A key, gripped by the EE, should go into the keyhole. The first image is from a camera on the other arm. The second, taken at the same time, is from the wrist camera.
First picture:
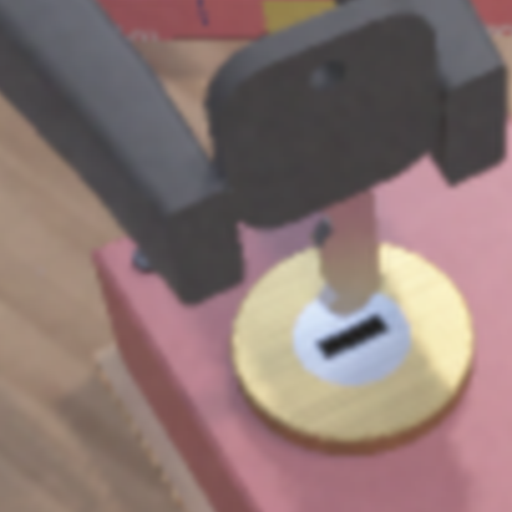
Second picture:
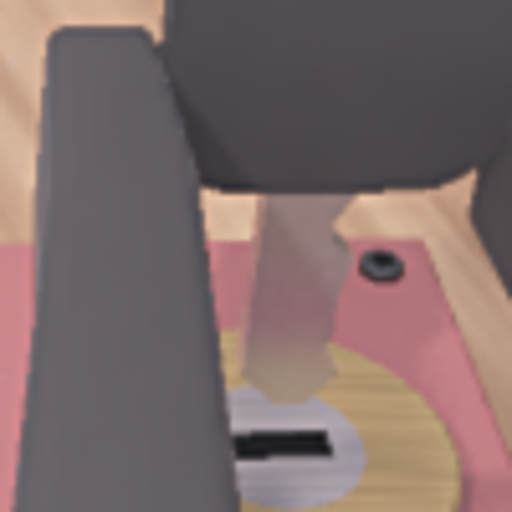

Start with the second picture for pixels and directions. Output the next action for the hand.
It's lined up and straight, so push it straight in.
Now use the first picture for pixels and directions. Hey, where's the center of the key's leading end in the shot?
[349, 307]
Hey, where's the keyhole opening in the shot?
[352, 336]
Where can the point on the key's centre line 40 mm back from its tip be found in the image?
[321, 74]
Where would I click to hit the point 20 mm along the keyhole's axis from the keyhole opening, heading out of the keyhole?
[340, 233]
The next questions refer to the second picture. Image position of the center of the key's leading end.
[284, 392]
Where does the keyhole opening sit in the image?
[276, 445]
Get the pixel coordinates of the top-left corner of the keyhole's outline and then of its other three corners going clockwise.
[217, 432], [326, 431], [335, 459], [224, 460]
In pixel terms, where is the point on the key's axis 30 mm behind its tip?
[333, 85]
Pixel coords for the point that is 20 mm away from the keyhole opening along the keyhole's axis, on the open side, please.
[307, 254]
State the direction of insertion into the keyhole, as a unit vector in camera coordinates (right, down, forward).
[0.01, 0.83, 0.55]
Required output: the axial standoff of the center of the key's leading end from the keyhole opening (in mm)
5.8 mm
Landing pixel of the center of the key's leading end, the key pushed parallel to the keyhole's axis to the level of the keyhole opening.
[276, 446]
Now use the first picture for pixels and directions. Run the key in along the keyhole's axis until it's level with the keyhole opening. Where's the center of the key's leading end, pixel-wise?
[352, 336]
